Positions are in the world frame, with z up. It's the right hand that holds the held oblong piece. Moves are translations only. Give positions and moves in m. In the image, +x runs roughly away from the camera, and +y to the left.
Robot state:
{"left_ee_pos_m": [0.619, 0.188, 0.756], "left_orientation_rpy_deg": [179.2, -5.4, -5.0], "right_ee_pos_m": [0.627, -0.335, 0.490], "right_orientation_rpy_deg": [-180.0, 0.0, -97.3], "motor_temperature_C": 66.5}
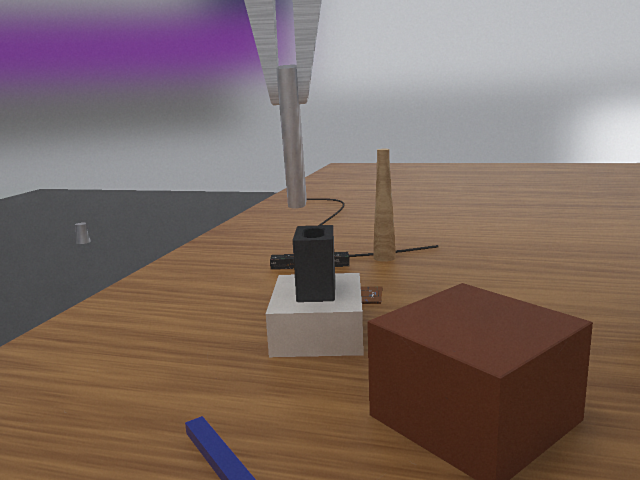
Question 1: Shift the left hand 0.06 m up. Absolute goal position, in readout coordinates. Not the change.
[0.619, 0.188, 0.816]
